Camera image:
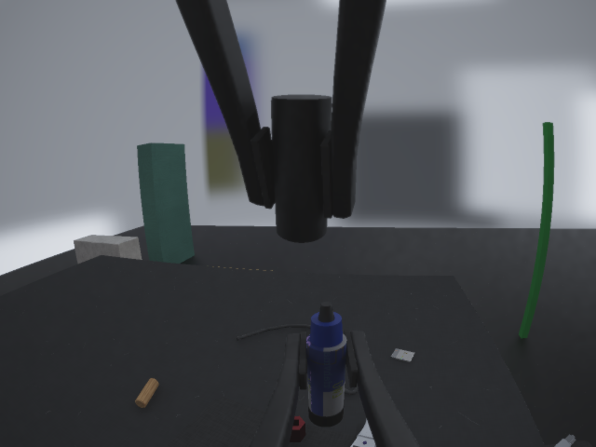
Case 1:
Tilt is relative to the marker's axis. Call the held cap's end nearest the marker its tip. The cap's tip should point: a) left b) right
b

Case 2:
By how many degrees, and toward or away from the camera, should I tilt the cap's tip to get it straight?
18 degrees, toward the camera.

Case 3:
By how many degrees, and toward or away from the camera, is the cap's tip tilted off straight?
18 degrees, away from the camera.

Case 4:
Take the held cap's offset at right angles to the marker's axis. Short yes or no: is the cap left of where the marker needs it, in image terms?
Yes

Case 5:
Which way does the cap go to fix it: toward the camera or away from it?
Toward the camera, 4.1 mm.

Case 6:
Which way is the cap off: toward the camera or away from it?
Away from the camera, 4.1 mm.

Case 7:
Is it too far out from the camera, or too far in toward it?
Too far out from the camera, 4.1 mm.
